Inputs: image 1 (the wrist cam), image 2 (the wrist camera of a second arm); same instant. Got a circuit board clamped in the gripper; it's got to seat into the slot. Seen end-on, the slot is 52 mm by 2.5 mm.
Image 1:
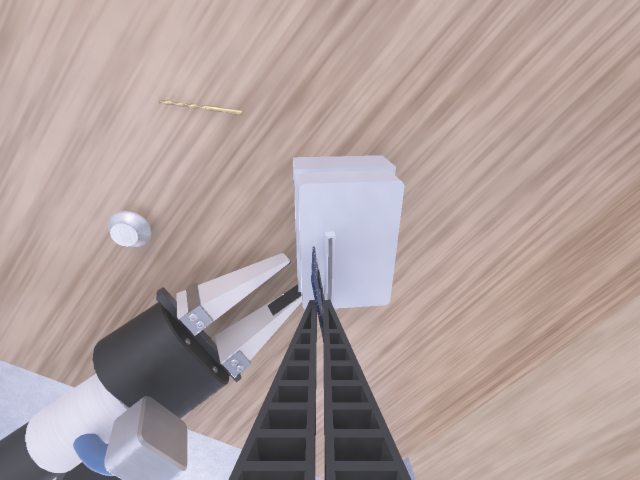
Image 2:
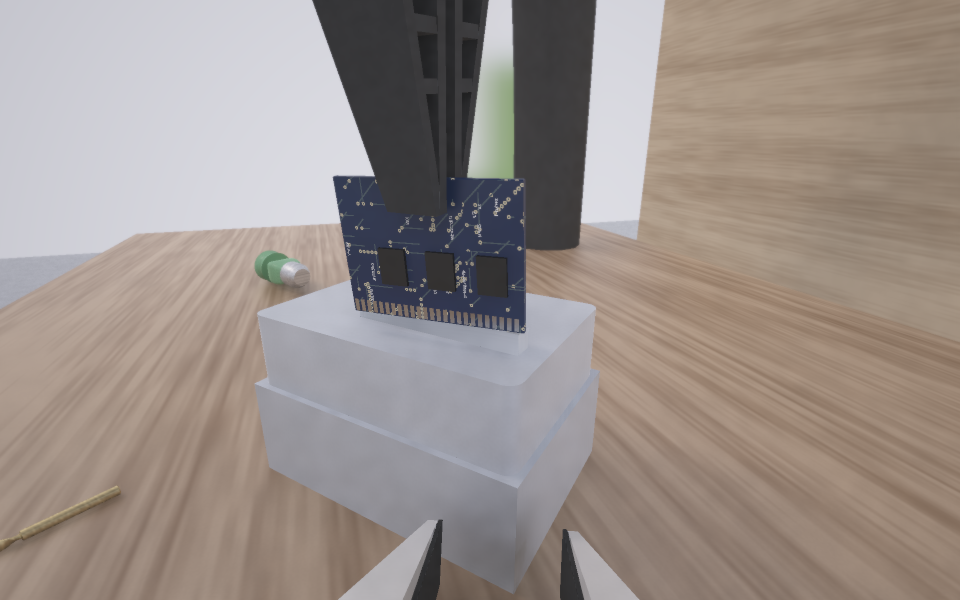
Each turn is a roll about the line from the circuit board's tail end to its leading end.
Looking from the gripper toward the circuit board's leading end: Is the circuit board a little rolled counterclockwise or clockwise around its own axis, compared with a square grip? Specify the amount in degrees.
8.8° counterclockwise
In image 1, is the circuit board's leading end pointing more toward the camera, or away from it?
away
